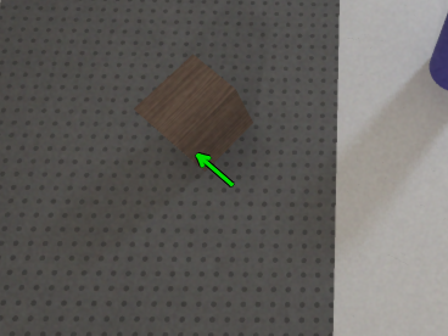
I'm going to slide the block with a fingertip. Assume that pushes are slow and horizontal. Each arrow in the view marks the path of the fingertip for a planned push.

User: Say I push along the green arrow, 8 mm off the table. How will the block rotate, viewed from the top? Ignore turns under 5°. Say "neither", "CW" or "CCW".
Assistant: CW
